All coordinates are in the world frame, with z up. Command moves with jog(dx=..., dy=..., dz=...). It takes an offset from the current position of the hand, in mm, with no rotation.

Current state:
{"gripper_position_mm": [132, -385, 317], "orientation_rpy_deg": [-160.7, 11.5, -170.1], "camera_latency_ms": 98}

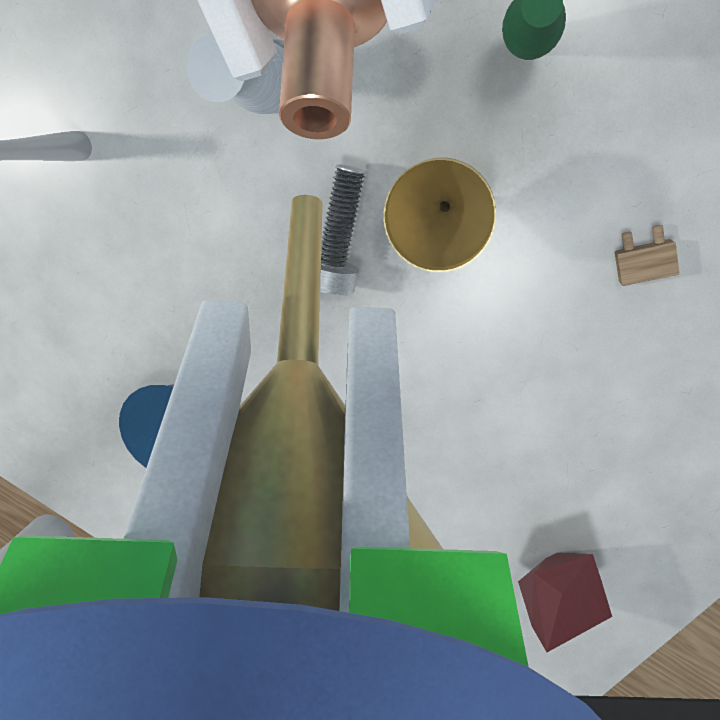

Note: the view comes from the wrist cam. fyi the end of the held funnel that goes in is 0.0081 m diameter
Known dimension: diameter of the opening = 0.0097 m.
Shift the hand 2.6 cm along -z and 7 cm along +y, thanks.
jog(dx=0, dy=70, dz=-26)
